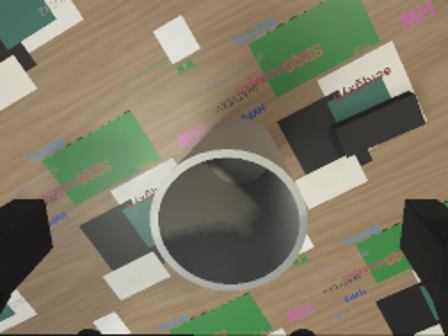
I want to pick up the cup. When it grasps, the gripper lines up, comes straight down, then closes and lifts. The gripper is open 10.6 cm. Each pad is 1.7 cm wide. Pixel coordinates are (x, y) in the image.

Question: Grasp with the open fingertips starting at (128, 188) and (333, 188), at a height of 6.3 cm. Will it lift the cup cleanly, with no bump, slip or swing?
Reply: Yes.
